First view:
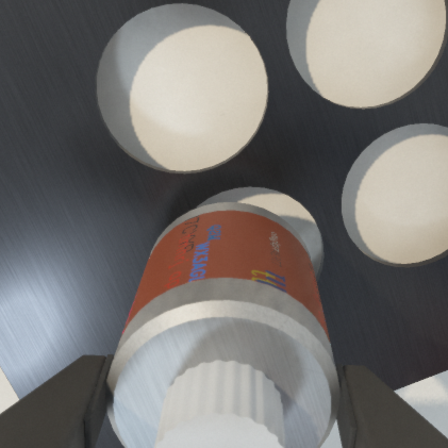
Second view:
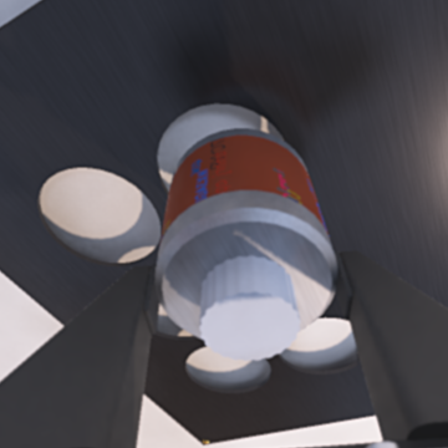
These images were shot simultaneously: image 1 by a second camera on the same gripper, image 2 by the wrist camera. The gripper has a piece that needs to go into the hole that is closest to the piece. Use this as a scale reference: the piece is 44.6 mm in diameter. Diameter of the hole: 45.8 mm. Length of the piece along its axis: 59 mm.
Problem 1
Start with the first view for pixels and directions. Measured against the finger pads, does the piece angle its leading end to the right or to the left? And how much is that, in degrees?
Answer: 0 deg
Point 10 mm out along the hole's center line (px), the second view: (221, 187)
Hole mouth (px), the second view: (224, 171)
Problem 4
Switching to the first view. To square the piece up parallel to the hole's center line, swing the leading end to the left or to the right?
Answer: Left
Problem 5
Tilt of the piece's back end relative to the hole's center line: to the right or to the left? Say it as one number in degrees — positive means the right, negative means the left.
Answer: -6
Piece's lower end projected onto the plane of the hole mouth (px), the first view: (227, 255)
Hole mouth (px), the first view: (248, 260)
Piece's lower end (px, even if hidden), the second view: (240, 194)
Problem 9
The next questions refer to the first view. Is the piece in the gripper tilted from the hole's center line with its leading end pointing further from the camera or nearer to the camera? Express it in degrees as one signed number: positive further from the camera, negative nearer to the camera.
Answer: -2
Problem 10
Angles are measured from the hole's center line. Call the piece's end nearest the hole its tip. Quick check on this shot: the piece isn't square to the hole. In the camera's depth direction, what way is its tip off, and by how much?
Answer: Toward the camera, 2°
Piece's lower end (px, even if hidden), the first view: (230, 274)
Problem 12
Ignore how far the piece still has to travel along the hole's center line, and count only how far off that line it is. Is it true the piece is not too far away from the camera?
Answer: Yes
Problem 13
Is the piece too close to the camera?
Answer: Yes.
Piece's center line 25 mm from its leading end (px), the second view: (243, 239)
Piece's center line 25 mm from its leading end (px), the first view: (227, 333)
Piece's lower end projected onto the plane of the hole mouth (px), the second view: (242, 175)
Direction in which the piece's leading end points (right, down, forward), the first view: [-0.02, -0.30, 0.95]
